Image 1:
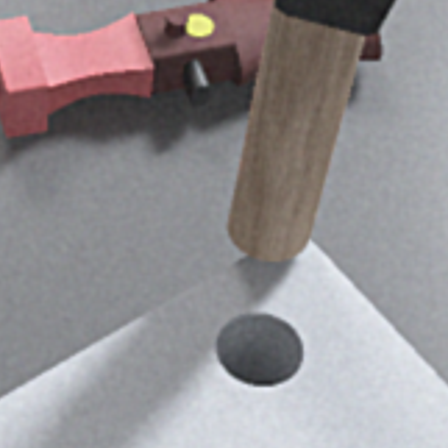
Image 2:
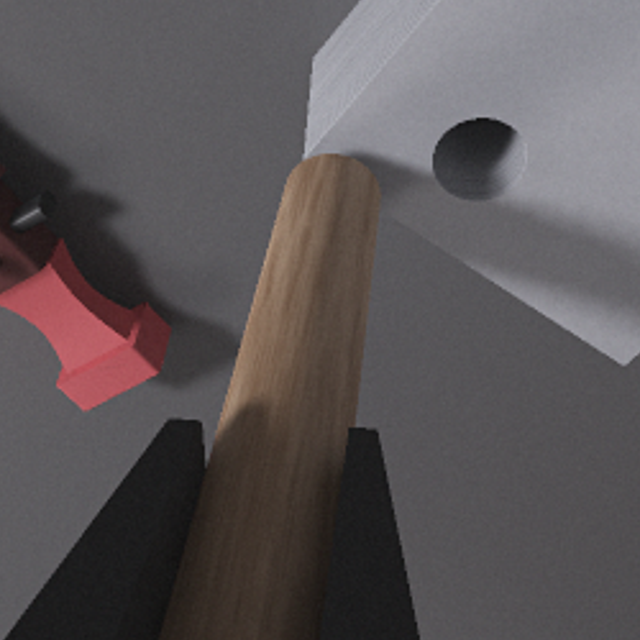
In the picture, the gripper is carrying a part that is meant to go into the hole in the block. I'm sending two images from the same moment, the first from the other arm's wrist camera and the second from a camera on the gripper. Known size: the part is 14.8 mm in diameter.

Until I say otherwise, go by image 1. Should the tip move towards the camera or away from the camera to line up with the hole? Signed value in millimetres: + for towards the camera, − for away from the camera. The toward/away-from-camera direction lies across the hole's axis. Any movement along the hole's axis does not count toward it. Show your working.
Image 1: tip at (267, 236), hole at (259, 349)
Image 2: tip at (334, 188), hole at (479, 160)
Let g be the gap along the axis, d the offset away from image 1's camera, and s the offset to the right in image 1
s ≈ -3.6 mm
In image 1 it looks 19.5 mm out along the axis: 0.55 g + 0.83 d + 0.01 s = 19.5
In image 2 it looks -23.2 mm across the axis (right is positive): -0.98 d + 0.22 s = -23.2
Solving: g = 1.0 mm, d = 22.9 mm
Answer: 22.9

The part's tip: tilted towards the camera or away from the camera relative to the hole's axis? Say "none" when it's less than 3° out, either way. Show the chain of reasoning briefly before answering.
Tip at (267, 236)
30 mm back along its center line: (295, 115)
If it were straight, that would be at (294, 126)
The difference has a component of 11.9 px away from the camera
At about 4.78 px/mm, that's 11.9 / 4.78 = 2.5 mm
Its tail end leans asin(2.5 / 30) = 5° that way, so its tip points towards the camera
Answer: towards
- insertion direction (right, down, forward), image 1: [-0.02, 0.49, 0.87]
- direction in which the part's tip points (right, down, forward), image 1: [-0.03, 0.56, 0.83]
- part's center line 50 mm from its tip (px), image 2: (288, 423)
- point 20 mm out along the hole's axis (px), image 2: (496, 231)
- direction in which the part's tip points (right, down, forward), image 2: [-0.01, -0.52, 0.86]
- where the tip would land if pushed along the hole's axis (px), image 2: (334, 185)
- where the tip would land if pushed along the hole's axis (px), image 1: (266, 239)

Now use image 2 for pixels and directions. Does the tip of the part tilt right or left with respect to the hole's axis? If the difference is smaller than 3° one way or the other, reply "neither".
right

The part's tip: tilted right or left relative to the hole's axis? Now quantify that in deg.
right, 5°
